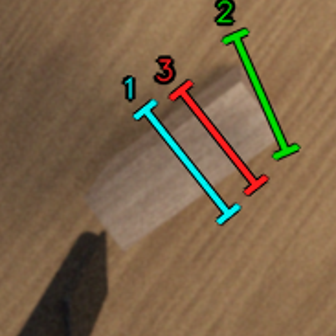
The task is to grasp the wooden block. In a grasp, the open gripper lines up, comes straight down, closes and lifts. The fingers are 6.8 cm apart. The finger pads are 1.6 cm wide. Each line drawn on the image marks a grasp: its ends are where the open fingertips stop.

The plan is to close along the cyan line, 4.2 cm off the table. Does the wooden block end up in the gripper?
Yes.
